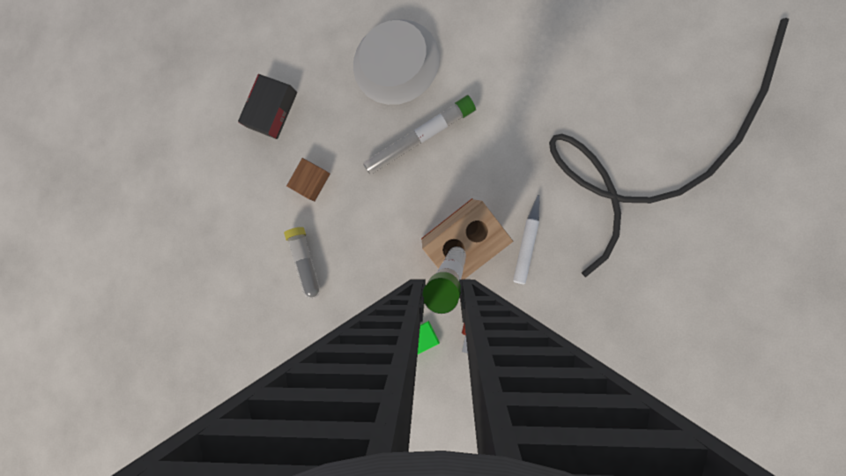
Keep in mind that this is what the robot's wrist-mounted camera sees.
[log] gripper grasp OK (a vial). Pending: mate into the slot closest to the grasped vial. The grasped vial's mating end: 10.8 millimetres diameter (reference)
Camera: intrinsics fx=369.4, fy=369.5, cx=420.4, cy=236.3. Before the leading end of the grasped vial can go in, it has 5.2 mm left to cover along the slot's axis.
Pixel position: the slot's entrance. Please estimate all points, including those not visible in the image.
(453, 249)
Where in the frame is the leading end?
(457, 255)
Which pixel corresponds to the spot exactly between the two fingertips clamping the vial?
(442, 285)
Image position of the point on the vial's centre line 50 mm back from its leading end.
(450, 272)
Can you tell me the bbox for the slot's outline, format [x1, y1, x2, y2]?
[442, 238, 464, 260]
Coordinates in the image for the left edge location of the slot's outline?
(442, 249)
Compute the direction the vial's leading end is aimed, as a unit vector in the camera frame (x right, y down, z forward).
[0.16, -0.10, 0.98]
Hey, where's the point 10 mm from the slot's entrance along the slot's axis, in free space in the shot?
(455, 252)
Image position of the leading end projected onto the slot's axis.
(454, 251)
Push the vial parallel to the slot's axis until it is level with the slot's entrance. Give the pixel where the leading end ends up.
(456, 254)
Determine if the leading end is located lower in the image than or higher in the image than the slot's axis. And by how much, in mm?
lower, 2.9 mm
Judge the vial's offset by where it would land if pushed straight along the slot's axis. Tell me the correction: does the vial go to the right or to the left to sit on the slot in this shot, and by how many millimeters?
To the left, 1.7 millimeters
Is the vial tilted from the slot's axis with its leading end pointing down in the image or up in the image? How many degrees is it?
down, 1 deg
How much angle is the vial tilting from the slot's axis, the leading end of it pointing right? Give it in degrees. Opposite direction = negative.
9
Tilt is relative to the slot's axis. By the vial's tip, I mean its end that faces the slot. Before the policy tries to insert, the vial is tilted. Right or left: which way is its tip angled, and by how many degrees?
Right, 9 degrees
